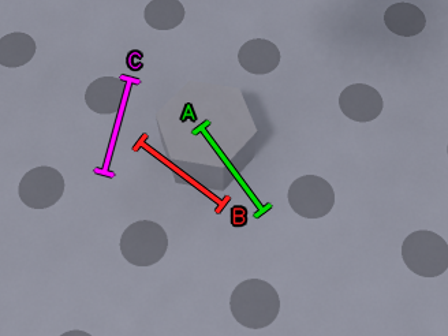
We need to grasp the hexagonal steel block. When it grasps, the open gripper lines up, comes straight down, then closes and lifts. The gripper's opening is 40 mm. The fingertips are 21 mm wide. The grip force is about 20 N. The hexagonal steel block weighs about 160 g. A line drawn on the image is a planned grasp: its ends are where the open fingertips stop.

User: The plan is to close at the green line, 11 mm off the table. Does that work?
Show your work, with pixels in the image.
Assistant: Open fingertips: (201, 127) and (262, 210)
Way in: a finger hits the hexagonal steel block at (207, 83).
Answer: No.
